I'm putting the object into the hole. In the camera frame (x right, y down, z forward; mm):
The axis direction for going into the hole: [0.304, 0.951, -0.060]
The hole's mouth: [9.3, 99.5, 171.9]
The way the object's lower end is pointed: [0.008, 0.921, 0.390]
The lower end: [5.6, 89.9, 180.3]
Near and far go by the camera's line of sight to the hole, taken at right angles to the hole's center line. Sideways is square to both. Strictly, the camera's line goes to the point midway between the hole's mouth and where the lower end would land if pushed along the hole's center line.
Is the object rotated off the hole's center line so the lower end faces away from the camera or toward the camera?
away

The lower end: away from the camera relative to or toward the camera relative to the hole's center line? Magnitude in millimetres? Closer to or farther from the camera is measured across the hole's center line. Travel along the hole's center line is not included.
away, 7.8 mm

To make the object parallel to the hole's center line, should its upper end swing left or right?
left
